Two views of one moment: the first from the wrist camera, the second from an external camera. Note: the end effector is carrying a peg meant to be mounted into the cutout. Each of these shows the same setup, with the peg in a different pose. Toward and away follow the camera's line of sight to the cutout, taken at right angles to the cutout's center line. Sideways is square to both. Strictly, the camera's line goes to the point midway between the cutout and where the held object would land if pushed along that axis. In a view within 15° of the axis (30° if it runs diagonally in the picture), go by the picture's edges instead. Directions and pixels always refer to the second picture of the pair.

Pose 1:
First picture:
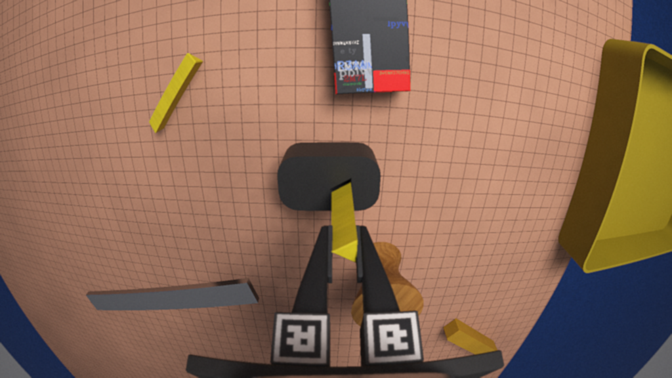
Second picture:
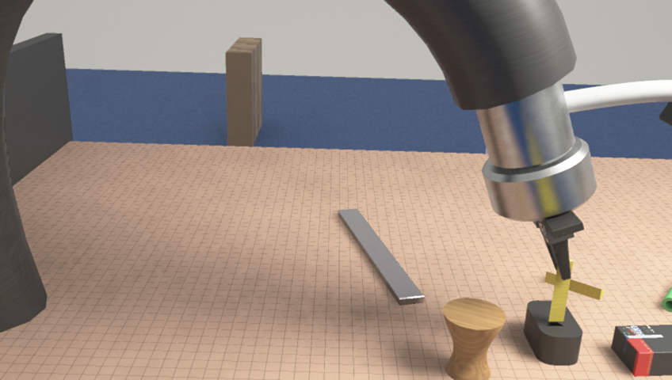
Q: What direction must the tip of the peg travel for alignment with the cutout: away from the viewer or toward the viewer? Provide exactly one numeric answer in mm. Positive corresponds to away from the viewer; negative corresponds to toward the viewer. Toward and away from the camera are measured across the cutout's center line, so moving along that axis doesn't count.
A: 0
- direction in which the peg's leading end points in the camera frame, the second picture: [-0.03, 0.94, 0.35]

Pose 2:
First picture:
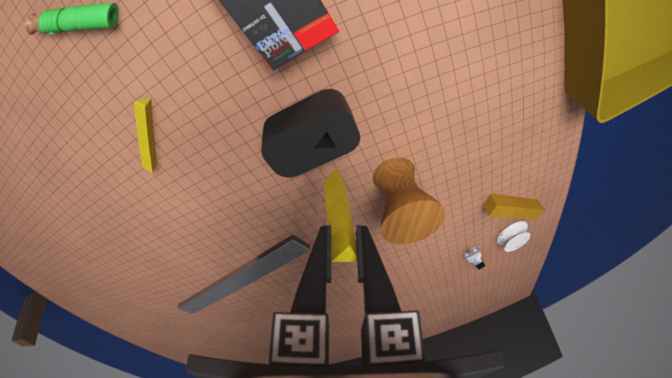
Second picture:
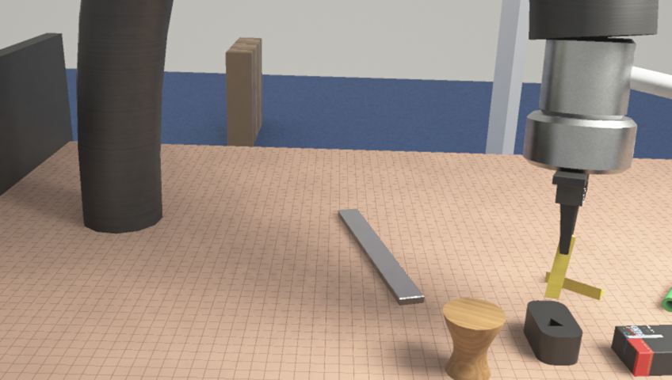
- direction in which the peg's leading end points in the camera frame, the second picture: [-0.14, 0.93, 0.34]
